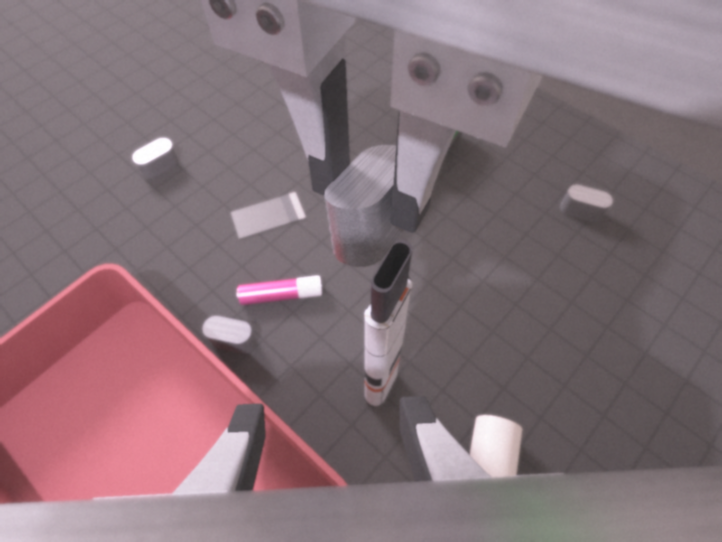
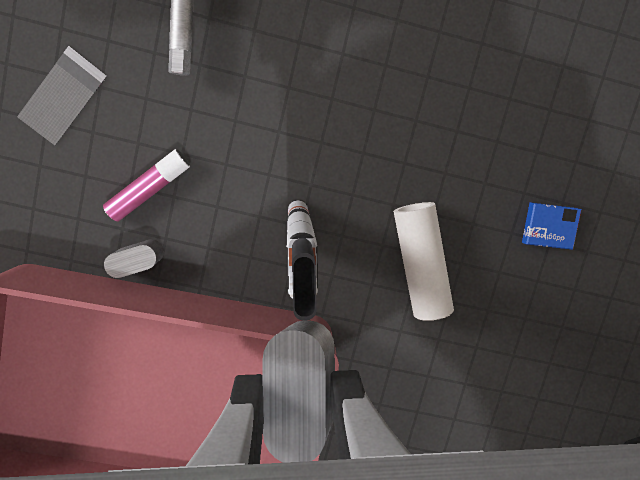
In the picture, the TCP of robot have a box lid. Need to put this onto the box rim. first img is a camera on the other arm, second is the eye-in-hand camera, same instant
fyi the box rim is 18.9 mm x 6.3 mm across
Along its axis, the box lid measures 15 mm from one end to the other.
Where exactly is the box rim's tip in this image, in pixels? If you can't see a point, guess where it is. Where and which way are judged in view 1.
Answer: (392, 265)

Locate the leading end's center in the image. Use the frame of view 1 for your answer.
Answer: (374, 232)

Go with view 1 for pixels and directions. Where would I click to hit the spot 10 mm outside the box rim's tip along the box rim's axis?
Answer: (393, 246)

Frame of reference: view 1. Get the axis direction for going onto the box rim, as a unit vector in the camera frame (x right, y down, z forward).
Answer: [0.02, 0.51, 0.86]

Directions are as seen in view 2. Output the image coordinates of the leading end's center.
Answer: (307, 377)

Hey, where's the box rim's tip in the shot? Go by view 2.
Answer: (304, 287)

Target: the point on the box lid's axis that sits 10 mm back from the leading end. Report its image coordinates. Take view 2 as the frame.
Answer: (298, 390)

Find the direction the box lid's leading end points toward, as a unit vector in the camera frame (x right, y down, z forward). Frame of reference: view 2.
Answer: [0.14, 0.04, 0.99]

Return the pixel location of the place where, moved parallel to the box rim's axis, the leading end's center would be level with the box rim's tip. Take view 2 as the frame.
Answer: (304, 326)

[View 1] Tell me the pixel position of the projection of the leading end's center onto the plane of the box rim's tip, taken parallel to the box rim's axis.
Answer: (373, 295)

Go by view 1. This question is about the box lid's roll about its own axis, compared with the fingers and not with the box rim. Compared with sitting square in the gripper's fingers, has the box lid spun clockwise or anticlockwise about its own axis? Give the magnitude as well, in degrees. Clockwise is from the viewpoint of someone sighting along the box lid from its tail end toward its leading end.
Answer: Clockwise, 1°

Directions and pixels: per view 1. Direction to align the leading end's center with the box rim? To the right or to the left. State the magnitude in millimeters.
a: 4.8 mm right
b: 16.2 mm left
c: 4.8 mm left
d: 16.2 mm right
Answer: a

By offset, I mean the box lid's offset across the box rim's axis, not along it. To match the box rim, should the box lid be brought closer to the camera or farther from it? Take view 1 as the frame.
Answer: Farther

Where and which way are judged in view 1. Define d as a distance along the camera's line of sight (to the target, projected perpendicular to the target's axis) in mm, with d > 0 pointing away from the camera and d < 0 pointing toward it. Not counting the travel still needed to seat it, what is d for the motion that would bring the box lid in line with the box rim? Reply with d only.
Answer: 10.1

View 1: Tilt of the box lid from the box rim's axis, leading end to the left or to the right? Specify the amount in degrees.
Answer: Right, 5°

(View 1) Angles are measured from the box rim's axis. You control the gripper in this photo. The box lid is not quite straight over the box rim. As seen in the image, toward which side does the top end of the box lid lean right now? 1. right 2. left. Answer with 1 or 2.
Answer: 2

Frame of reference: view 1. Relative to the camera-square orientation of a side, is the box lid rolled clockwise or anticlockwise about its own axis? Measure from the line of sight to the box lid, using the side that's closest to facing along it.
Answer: Clockwise

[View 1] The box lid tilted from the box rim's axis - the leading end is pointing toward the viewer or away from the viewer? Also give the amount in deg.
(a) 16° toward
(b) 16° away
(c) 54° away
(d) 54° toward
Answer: a
